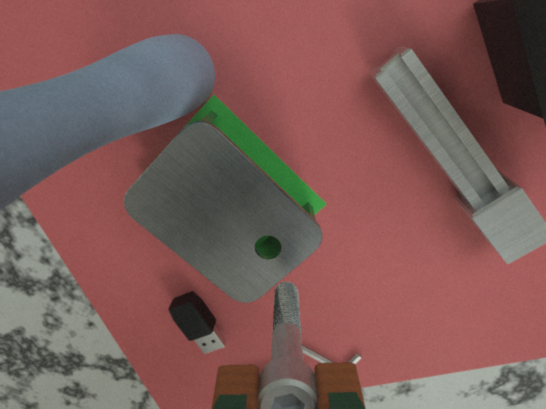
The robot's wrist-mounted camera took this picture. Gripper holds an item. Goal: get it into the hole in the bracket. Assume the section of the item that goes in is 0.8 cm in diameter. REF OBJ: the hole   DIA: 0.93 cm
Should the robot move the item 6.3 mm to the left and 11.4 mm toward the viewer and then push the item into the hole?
Not yet. Swing the item's back end 9 degrees away from the viewer, pivoting on its tip. Then make that move, and push it straight in.
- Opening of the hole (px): [268, 247]
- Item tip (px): [286, 291]
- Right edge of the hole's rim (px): [281, 247]
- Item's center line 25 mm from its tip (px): [286, 333]
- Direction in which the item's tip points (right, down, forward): [0.03, -0.23, 0.97]
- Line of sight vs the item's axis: 26 degrees
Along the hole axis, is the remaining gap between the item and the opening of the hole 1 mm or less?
No
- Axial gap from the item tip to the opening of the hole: 9.4 mm
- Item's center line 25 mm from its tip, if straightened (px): [288, 346]
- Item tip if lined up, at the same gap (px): [267, 261]
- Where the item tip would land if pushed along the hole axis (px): [285, 276]
